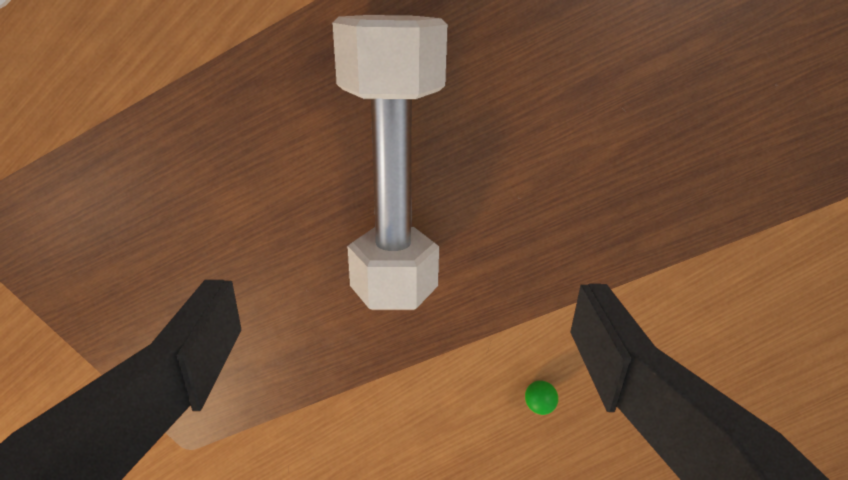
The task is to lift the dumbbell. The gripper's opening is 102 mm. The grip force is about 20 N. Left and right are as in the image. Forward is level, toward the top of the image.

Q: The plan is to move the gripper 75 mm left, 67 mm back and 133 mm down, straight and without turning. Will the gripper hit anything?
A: No

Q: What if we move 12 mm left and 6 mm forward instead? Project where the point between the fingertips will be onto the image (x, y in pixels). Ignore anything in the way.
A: (368, 289)

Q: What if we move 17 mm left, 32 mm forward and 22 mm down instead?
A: (351, 183)

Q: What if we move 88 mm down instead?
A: (409, 195)

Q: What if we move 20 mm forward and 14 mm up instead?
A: (406, 277)

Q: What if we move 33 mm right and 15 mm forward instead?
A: (522, 264)

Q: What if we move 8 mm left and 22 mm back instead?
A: (384, 363)

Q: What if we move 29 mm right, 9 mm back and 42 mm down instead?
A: (482, 260)
